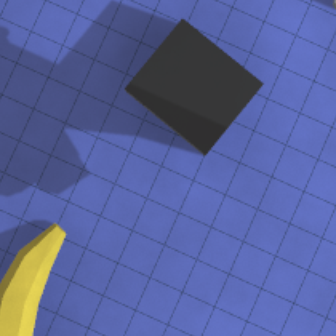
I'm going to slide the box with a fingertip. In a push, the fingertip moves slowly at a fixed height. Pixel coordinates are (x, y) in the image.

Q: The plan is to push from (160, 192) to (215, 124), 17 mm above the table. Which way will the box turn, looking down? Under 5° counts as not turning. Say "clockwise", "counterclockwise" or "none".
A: counterclockwise
